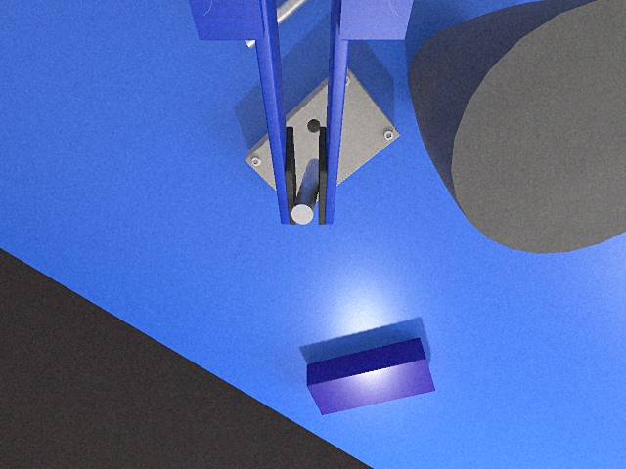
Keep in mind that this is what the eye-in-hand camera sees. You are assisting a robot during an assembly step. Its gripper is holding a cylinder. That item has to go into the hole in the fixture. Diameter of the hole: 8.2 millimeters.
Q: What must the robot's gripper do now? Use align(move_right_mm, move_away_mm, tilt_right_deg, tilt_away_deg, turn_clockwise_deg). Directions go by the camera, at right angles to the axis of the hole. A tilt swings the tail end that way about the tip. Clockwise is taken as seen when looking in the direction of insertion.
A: align(-0.7, -0.9, 5, 2, 0)
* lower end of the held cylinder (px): [315, 166]
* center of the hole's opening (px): [313, 125]
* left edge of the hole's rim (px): [307, 125]
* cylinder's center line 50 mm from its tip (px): [303, 209]
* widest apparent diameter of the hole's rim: 13 px
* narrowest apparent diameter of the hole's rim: 13 px
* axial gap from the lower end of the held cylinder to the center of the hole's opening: 69.3 mm
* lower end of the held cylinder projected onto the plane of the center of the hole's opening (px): [314, 127]
